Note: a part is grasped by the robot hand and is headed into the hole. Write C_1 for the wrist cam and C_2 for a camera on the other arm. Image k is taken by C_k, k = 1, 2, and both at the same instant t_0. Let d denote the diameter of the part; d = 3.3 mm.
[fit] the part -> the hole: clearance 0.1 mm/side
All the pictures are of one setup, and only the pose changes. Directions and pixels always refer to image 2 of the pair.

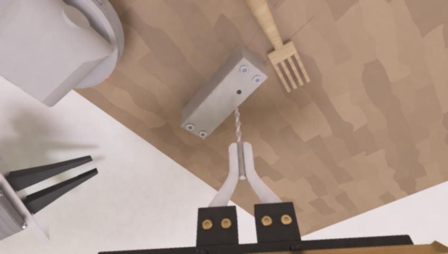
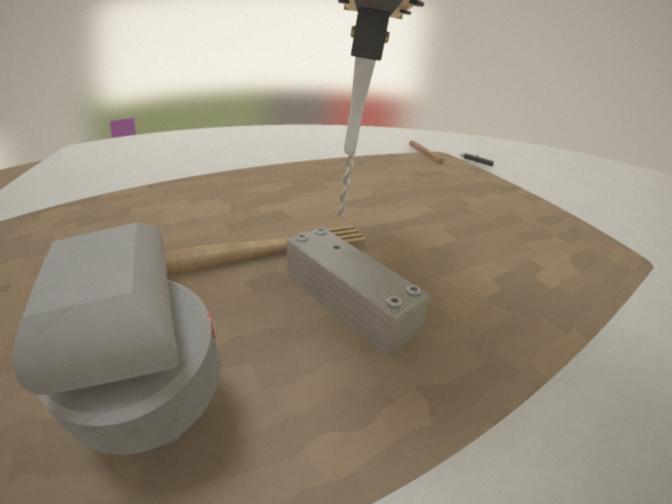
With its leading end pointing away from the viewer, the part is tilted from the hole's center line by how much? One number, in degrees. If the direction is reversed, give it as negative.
2.9
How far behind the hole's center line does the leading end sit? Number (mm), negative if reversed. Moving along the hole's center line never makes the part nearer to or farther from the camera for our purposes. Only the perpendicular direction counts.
-3.4
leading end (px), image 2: [340, 215]
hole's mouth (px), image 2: [336, 247]
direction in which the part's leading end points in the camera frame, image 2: [-0.15, 0.81, 0.57]

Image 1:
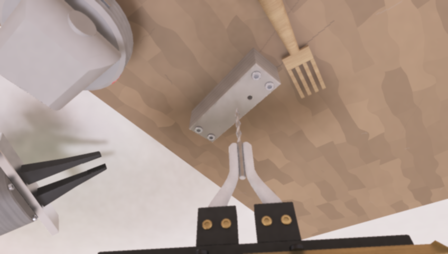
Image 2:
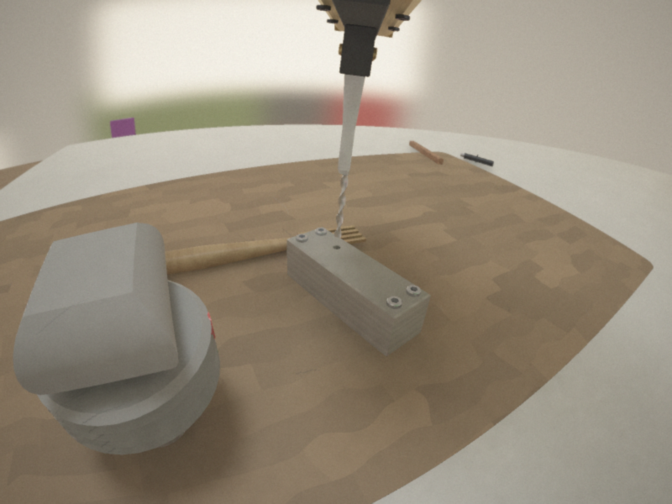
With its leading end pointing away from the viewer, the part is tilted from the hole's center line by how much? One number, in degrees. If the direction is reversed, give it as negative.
-1.3
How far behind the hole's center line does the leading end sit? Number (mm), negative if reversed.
-9.2
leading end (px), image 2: [337, 236]
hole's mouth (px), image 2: [336, 247]
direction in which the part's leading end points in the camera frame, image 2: [-0.12, 0.85, 0.51]

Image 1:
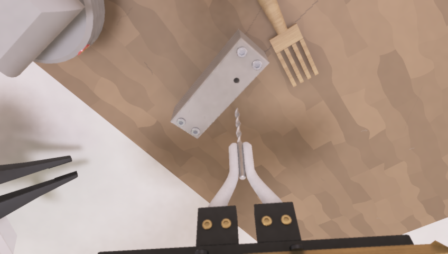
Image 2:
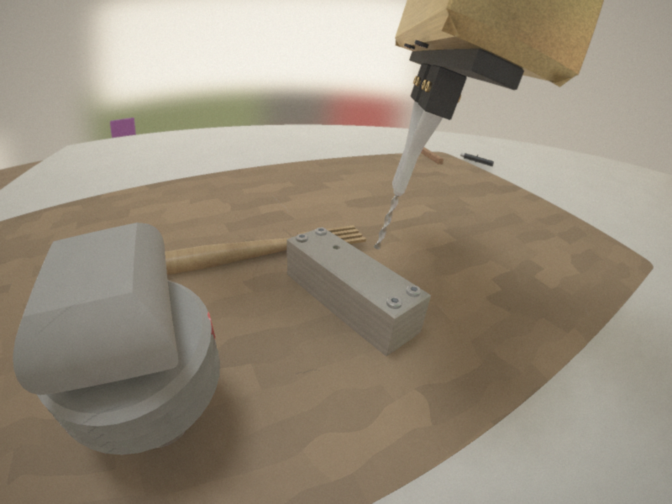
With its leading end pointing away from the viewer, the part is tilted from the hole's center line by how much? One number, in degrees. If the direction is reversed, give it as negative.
0.8
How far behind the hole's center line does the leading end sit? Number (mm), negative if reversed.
-0.7
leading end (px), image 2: [376, 248]
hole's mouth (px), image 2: [336, 247]
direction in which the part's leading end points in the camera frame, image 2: [-0.27, 0.80, 0.54]

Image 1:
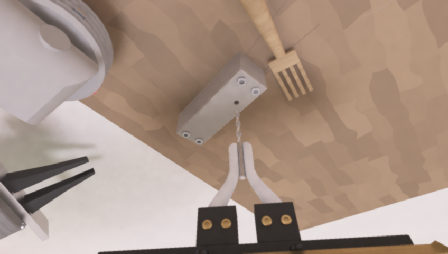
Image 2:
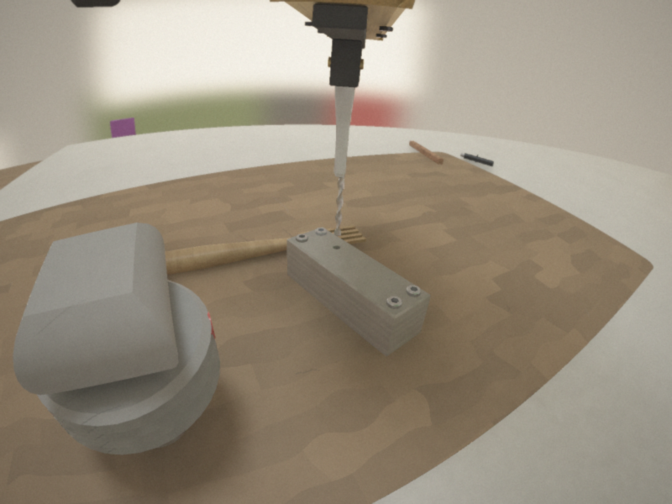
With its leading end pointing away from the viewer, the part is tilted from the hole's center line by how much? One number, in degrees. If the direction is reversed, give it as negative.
0.0
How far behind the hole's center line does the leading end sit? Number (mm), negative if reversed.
0.0
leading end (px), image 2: [337, 234]
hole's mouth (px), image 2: [336, 247]
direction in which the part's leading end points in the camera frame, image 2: [-0.07, 0.84, 0.53]
